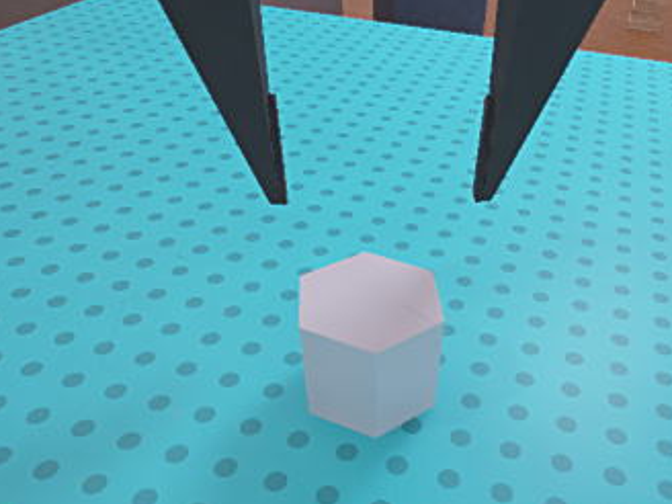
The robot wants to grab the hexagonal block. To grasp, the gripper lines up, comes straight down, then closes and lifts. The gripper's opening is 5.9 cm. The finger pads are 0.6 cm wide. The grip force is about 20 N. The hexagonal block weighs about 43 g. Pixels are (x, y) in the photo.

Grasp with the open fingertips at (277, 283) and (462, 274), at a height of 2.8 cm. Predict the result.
A finger catches its edge, and pushes it aside.
